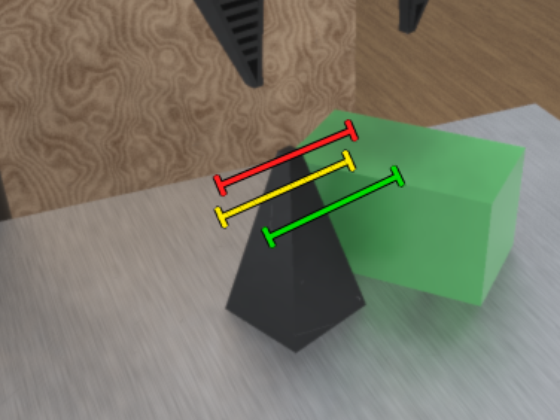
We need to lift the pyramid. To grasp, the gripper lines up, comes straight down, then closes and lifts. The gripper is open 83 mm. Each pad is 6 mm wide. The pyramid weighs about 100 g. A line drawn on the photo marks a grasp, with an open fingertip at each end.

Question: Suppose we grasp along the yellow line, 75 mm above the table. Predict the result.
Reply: It's held firmly, and lifts cleanly.
